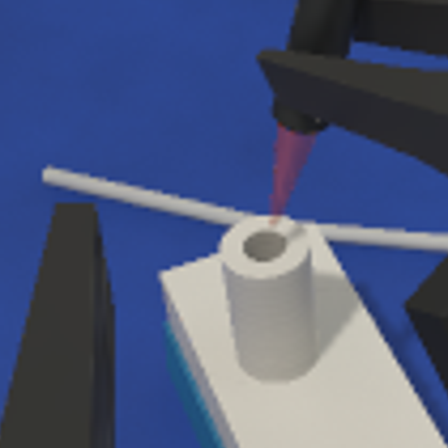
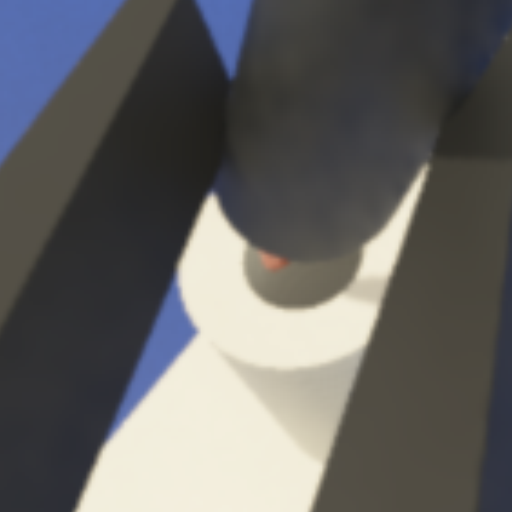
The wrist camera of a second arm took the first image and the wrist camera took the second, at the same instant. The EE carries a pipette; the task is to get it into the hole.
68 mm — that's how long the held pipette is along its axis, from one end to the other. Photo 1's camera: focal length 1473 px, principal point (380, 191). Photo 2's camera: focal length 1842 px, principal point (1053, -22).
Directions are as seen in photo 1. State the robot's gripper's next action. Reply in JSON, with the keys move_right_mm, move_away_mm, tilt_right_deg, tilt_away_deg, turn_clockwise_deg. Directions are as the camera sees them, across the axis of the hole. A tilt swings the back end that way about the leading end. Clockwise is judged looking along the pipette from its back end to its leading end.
{"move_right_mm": -1.8, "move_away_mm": 1.8, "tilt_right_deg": -18, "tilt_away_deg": -9, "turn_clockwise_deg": 0}
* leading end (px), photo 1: (273, 224)
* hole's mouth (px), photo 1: (264, 245)
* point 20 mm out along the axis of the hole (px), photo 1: (252, 153)
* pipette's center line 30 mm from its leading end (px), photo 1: (314, 60)
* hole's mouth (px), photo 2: (303, 254)
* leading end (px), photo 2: (274, 259)
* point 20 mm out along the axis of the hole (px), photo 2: (223, 123)
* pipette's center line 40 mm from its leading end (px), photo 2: (363, 50)
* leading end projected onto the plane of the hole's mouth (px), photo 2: (297, 293)
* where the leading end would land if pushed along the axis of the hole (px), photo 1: (276, 252)
